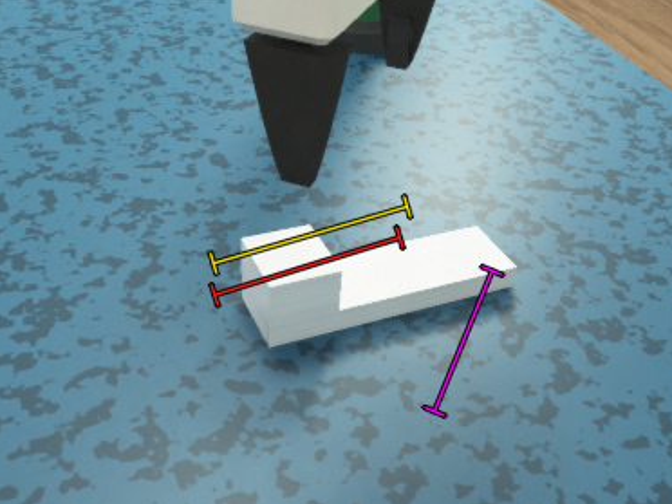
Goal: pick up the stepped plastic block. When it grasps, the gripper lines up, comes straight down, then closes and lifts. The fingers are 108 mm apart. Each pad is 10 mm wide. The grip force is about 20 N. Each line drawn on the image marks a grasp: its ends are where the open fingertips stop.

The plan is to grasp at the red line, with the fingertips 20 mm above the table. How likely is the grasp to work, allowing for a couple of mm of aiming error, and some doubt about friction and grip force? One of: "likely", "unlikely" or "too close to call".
likely
